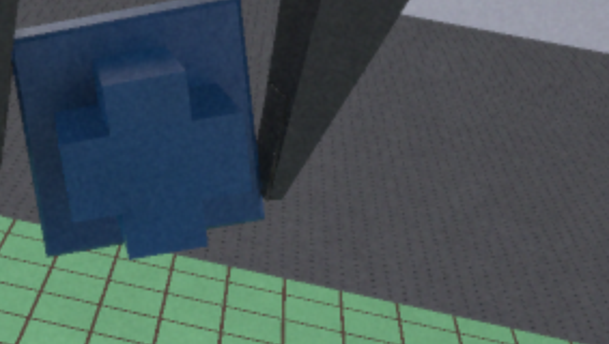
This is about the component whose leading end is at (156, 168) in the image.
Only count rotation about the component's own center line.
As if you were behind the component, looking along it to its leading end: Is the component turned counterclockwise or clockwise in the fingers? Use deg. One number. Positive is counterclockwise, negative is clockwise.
-17.3
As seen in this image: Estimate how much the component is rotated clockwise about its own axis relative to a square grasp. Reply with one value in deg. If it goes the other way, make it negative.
-17.3
